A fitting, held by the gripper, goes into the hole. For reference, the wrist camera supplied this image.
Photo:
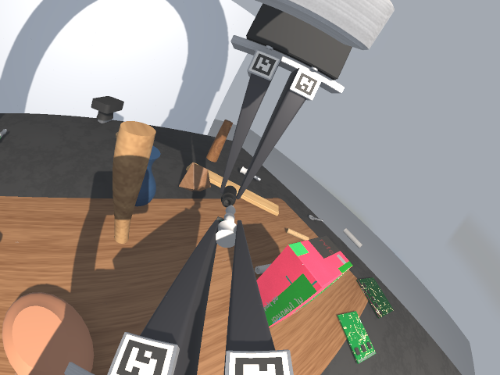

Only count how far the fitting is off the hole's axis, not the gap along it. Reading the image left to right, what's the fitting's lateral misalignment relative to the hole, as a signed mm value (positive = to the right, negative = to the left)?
+3.5 mm
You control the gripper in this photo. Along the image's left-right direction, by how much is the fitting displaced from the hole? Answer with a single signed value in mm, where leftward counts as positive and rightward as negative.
-3.5 mm
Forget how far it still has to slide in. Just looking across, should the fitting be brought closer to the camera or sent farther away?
closer
